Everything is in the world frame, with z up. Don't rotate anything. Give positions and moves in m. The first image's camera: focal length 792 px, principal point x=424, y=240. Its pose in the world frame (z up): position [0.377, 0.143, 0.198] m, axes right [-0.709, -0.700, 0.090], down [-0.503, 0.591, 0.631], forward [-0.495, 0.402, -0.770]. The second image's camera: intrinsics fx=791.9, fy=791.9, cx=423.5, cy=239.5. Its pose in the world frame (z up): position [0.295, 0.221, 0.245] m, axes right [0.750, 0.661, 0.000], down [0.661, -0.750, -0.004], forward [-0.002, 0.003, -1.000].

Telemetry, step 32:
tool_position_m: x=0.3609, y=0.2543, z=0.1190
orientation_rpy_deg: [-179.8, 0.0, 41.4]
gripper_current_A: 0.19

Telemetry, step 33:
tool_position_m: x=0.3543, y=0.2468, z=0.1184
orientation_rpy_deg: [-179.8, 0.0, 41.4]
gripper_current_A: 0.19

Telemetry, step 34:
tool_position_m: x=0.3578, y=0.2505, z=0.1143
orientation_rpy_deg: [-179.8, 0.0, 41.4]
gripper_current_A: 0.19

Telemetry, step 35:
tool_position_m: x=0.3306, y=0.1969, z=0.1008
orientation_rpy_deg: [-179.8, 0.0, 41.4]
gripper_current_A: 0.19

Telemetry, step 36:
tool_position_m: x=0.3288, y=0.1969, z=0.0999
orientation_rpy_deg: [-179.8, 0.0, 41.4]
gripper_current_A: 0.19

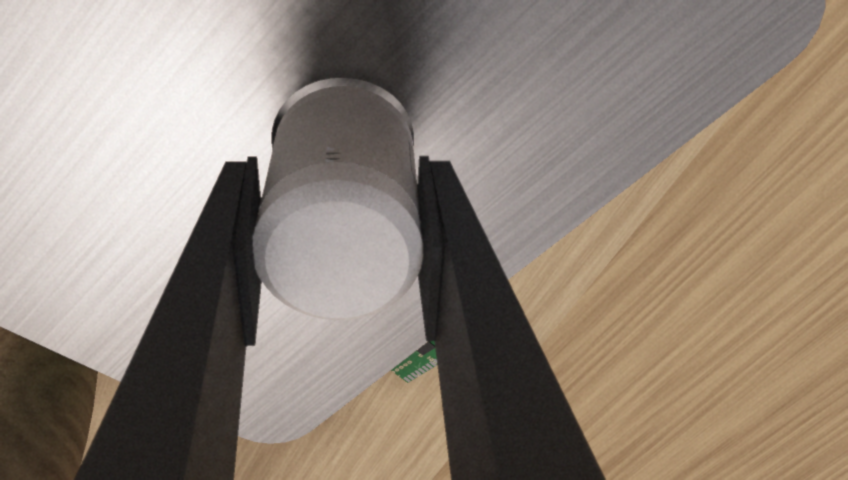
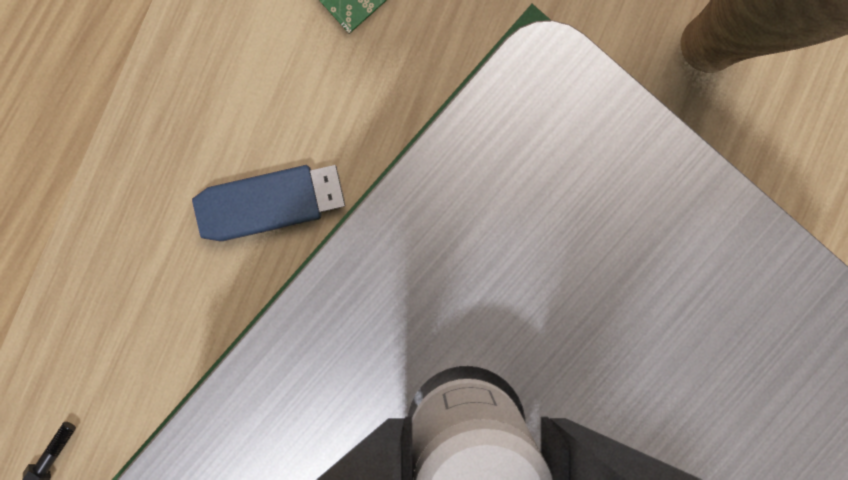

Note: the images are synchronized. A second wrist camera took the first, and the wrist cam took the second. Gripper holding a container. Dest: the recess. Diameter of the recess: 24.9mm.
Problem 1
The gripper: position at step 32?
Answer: x=0.3609, y=0.2543, z=0.1190
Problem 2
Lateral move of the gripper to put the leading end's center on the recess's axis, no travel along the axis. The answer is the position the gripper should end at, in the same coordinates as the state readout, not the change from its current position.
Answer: x=0.3284, y=0.1977, z=0.0999
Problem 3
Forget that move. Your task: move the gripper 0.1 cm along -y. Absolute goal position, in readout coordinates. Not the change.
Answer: x=0.3288, y=0.1959, z=0.0999
